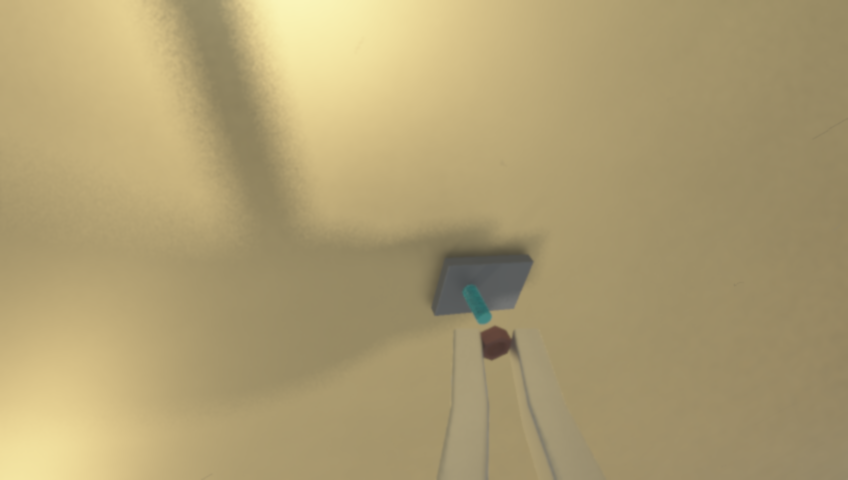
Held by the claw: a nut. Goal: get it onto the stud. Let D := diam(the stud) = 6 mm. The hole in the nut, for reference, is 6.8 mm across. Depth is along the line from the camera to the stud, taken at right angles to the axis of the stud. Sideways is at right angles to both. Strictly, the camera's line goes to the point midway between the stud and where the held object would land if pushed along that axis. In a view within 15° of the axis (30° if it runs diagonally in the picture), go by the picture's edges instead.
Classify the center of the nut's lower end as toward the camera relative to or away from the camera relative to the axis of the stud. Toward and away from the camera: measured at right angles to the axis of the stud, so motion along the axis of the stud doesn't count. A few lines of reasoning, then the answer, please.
Leading end at (490, 336), stud at (484, 319)
Gap along the axis ≈ 13.5 mm
Pushed straight on, it lands at (474, 306)
Its miss has a component of 16.2 px toward the camera
Scale that way ≈ 1.76 px/mm
Offset = 16.2 / 1.76 = 9.2 mm
Answer: Toward
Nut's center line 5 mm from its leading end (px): (496, 349)
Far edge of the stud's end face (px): (487, 323)
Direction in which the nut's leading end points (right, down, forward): [-0.29, -0.60, 0.74]
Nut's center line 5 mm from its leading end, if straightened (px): (496, 349)
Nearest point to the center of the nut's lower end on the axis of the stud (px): (500, 349)
